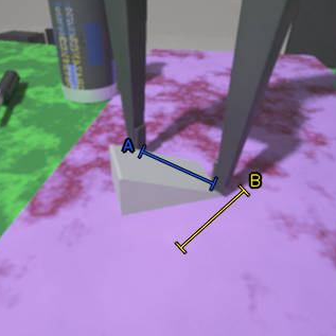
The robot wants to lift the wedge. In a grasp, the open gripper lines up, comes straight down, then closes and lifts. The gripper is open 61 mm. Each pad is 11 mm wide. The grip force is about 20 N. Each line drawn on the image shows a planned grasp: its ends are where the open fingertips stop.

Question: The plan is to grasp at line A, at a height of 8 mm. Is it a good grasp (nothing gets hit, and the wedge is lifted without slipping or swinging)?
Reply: No
